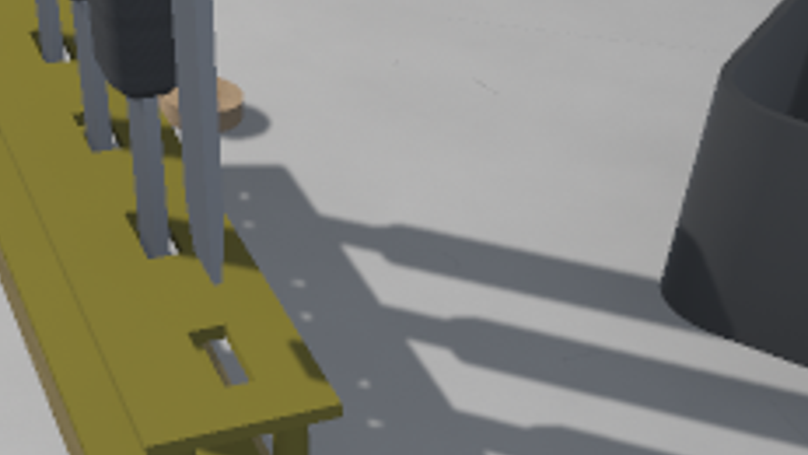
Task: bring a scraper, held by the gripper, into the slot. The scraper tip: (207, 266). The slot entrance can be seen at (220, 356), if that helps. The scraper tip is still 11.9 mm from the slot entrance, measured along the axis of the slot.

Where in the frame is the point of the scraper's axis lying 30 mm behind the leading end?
(194, 56)

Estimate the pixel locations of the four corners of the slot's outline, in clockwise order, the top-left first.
(186, 332), (224, 324), (256, 380), (216, 389)

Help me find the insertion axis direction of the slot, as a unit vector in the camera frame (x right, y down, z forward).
[-0.01, 0.73, 0.68]

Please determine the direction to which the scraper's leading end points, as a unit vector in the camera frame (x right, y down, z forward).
[-0.01, 0.73, 0.68]

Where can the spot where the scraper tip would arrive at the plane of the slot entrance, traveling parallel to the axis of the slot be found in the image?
(212, 339)

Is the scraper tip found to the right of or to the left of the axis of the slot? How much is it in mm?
Left, 1 mm

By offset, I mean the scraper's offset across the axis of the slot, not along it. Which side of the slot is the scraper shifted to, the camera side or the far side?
The far side, 4 mm.

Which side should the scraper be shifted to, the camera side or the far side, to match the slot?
The camera side, 4 mm.
